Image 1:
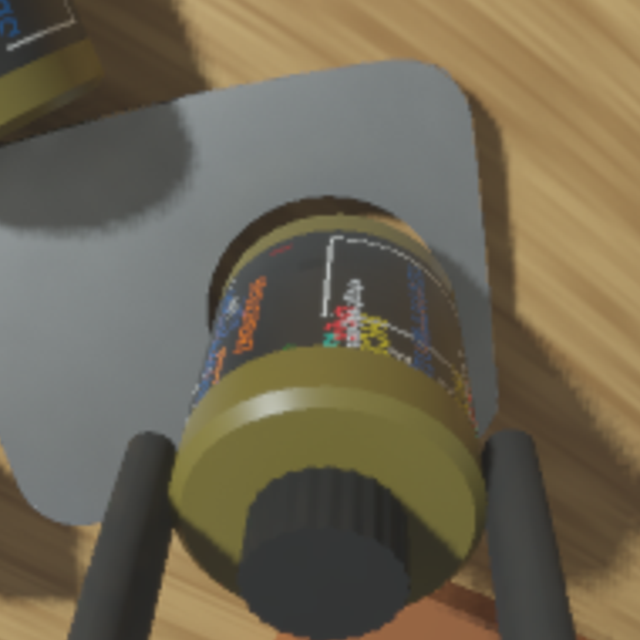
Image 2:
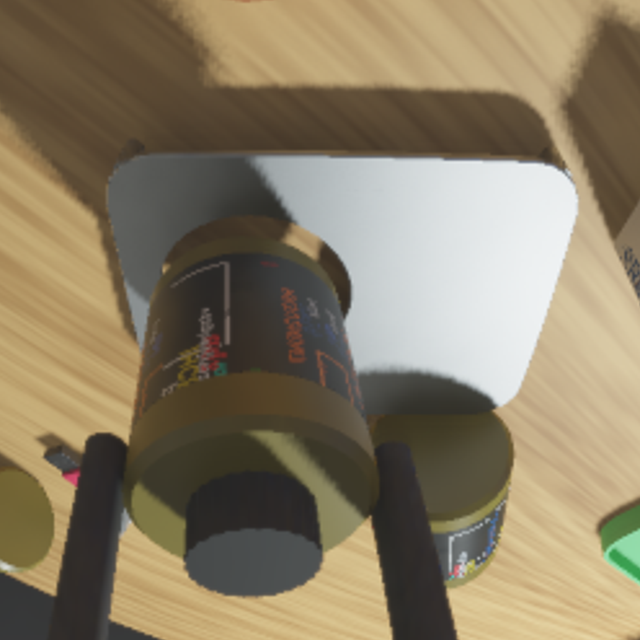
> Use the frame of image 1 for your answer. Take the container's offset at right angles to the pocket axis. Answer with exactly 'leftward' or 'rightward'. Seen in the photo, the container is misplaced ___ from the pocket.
rightward
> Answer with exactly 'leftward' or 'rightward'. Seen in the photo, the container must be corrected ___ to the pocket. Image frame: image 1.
leftward
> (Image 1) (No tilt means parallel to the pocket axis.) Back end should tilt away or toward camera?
toward
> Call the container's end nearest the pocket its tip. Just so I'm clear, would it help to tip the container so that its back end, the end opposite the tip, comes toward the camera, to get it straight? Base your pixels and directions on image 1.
Yes
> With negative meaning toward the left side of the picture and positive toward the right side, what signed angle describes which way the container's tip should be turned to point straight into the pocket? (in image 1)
-9°
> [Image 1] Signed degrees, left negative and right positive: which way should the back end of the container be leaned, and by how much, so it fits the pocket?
+9°
